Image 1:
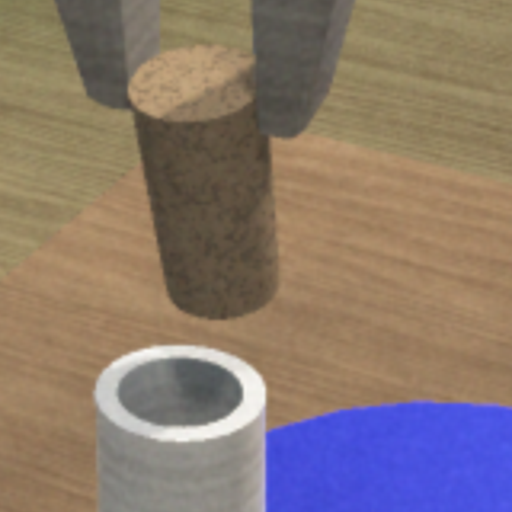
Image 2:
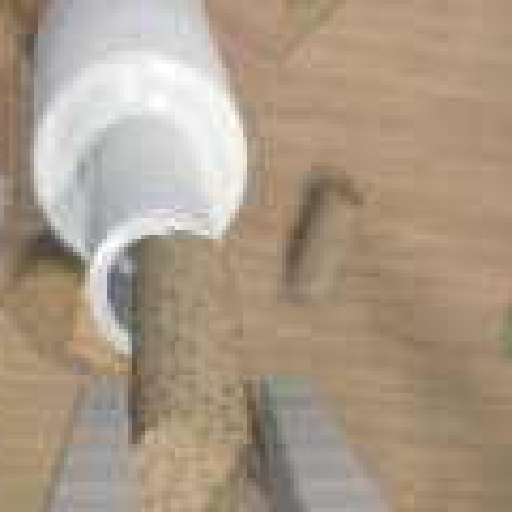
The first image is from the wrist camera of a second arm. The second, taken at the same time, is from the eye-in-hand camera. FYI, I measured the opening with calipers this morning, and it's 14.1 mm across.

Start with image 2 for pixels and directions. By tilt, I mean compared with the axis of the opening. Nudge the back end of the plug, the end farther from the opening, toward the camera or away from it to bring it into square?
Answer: Toward the camera
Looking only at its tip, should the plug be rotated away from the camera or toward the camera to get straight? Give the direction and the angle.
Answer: Away from the camera, 8°
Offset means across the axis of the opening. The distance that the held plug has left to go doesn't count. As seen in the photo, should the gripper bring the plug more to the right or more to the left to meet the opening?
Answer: It should bring it more to the left.
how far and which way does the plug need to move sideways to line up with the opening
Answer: 3.5 mm left
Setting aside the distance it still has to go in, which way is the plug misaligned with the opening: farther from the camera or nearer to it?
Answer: Nearer
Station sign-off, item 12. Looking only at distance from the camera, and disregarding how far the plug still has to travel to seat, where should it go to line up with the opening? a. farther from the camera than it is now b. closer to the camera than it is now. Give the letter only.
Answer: a
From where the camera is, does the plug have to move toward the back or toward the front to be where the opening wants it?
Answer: back
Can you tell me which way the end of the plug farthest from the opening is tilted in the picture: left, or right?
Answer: Left
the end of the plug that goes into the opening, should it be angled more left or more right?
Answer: left
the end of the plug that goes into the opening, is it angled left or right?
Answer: right
